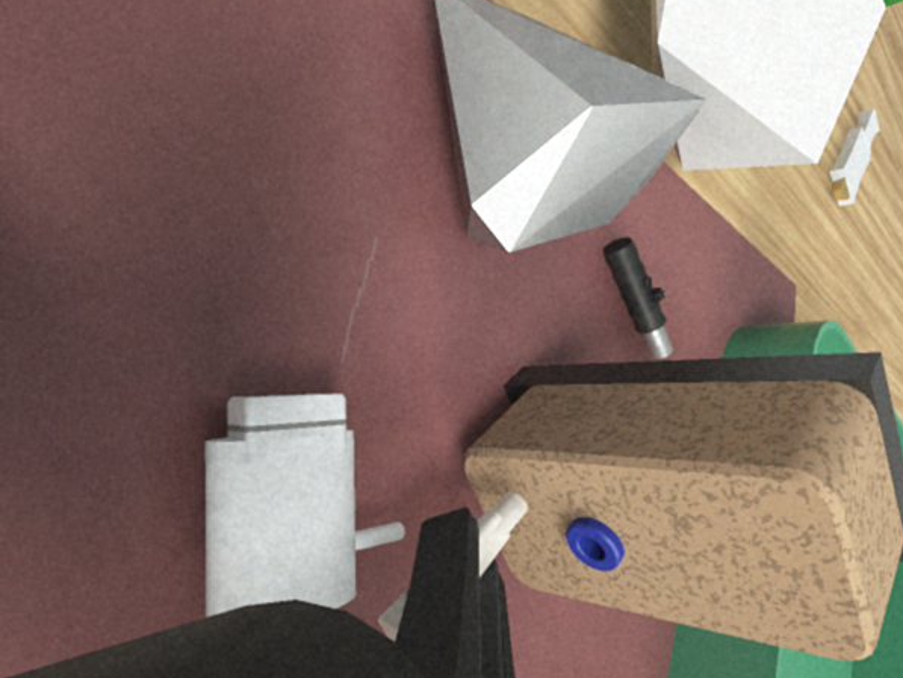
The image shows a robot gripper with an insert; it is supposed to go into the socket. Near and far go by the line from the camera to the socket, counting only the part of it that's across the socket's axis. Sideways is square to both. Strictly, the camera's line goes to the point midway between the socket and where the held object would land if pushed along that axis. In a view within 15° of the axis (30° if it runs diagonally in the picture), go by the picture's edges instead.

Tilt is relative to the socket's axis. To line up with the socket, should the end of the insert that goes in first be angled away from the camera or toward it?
away
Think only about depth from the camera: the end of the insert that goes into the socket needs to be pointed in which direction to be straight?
Away from the camera
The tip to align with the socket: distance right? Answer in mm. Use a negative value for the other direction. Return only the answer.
14.4
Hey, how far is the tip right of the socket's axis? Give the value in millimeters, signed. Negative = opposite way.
-14.4
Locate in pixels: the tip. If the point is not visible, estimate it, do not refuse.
[517, 501]
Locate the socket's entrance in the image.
[590, 549]
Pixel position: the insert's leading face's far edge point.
[513, 507]
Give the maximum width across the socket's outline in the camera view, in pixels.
31 px
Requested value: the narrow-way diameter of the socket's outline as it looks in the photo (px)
17 px
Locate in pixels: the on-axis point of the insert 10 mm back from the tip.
[481, 543]
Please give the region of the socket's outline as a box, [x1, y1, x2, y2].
[577, 537, 604, 561]
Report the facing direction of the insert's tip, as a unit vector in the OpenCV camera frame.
[0.60, -0.53, 0.59]
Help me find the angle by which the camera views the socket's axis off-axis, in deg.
55°
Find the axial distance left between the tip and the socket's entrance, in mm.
2.3 mm
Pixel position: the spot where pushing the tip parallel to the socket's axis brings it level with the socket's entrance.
[524, 493]
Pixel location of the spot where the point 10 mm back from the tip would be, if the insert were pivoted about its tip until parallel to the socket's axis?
[483, 541]
